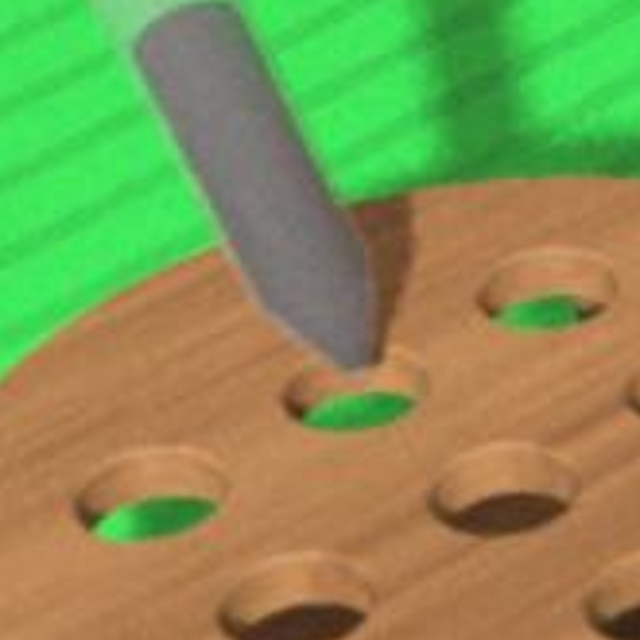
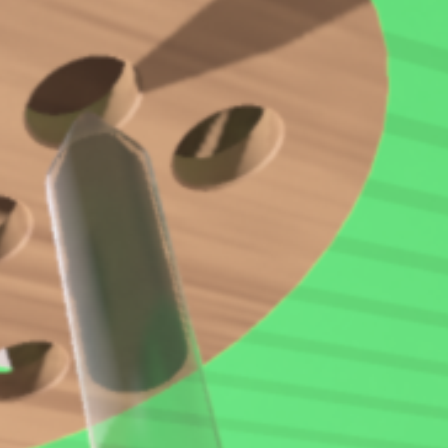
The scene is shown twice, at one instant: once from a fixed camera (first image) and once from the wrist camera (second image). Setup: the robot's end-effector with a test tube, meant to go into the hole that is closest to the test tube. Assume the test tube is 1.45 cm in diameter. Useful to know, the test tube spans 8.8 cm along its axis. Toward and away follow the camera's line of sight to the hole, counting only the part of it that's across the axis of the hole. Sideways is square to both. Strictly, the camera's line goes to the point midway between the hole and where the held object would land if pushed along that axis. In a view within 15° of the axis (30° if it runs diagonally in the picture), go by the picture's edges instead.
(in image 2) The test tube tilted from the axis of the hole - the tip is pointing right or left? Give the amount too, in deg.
Right, 5°
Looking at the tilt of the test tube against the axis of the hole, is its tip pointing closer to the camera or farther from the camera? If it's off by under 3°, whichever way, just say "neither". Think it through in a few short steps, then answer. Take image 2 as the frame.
Tip at (87, 123)
50 mm back along its center line: (138, 362)
If it were straight, that would be at (192, 400)
The difference has a component of 46.2 px closer to the camera
At about 4.36 px/mm, that's 46.2 / 4.36 = 10.6 mm
Its rear end leans asin(10.6 / 50) = 12° that way, so its tip points farther from the camera
Answer: Farther
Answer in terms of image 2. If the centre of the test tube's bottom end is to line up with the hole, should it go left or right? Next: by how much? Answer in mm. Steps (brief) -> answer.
Tip at (87, 123), hole at (83, 104)
Gap along the axis ≈ 3.0 mm
Pushed straight in, it lands at (81, 108)
Its miss has a component of 3.0 px left
Scale that way ≈ 7.23 px/mm
Offset = 3.0 / 7.23 = 0.4 mm
Answer: Right, 0.4 mm
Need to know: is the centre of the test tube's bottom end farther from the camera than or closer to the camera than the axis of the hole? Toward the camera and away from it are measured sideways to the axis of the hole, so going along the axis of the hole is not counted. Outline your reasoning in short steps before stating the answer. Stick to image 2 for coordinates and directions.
Image 2: tip at (87, 123), hole at (83, 104)
Image 1: tip at (358, 367), hole at (355, 386)
Let g be the gap along the axis, d the offset away from image 2's camera, and s the offset to the right in image 2
s ≈ -0.4 mm
In image 2 it looks 2.7 mm out along the axis: 0.73 g + 0.69 d = 2.7
In image 1 it looks 0.7 mm across the axis (right is positive): 0.99 d + 0.15 s = 0.7
Solving: g = 3.0 mm, d = 0.8 mm
Answer: Farther
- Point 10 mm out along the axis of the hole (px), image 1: (342, 316)
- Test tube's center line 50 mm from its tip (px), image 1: (183, 28)
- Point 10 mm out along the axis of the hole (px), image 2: (102, 153)
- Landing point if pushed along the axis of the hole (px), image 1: (362, 388)
